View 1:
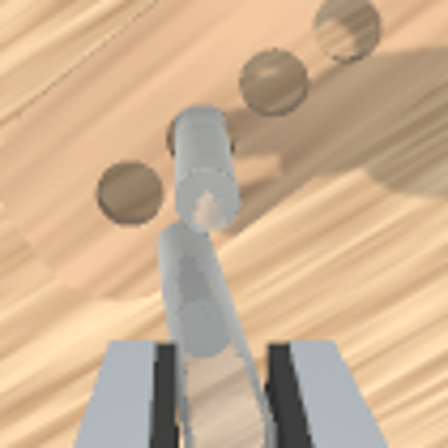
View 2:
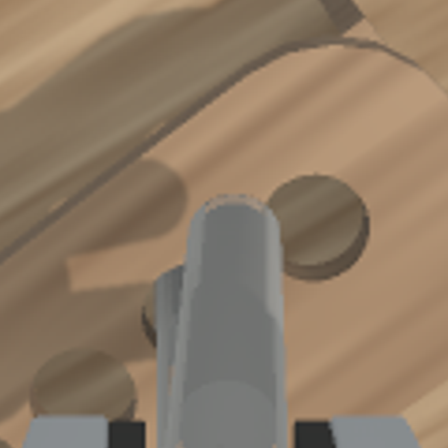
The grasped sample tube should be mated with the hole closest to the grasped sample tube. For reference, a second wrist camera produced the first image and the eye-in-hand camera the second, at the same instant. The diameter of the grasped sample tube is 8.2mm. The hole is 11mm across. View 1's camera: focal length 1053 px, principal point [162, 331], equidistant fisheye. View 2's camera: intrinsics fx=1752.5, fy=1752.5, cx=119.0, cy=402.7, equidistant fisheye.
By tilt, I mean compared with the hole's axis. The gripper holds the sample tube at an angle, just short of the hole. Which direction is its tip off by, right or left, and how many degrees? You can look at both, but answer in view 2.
Right, 4 degrees
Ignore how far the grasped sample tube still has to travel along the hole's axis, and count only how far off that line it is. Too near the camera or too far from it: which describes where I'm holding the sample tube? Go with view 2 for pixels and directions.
Too near the camera.
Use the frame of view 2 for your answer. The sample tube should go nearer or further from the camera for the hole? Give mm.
Further, 6.0 mm.
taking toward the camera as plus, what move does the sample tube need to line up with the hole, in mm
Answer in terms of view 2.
-6.0 mm
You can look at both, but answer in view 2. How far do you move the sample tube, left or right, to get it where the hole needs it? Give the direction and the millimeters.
7.4 mm right
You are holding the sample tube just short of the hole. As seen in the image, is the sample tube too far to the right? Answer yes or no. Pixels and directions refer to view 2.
No
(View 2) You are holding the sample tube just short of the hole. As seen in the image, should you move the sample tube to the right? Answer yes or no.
Yes
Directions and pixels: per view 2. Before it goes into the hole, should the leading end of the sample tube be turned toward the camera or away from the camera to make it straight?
away
